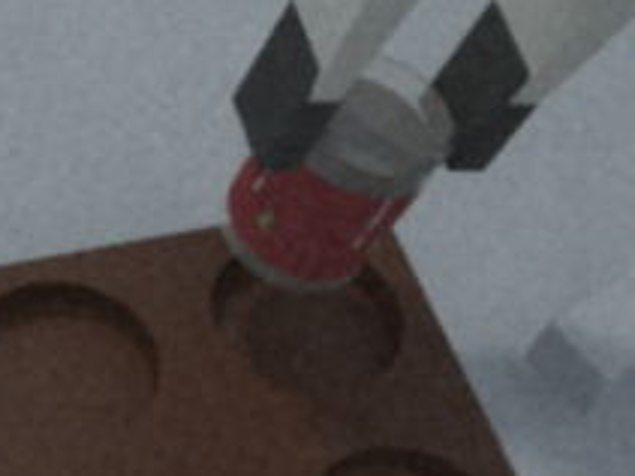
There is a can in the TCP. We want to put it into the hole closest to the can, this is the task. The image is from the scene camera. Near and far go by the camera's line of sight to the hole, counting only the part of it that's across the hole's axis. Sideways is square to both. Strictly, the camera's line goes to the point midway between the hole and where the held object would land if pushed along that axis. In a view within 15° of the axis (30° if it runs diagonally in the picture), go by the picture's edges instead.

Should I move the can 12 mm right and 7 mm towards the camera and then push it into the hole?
Not yet. Tilt the can's top 7° left and 6° towards the camera, pivoting on its bottom. Then make that move, and slide it straight in.
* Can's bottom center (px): [286, 237]
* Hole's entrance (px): [306, 314]
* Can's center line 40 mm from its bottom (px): [375, 112]
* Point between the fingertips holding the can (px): [357, 135]
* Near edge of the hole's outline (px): [271, 384]
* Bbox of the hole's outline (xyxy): [210, 237, 403, 395]
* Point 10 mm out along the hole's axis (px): [320, 288]
